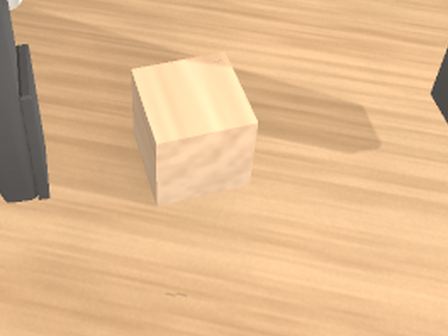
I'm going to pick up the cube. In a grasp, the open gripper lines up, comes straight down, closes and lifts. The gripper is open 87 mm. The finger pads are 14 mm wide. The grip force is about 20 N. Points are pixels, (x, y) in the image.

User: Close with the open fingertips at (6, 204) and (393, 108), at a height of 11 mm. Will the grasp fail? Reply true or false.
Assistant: false
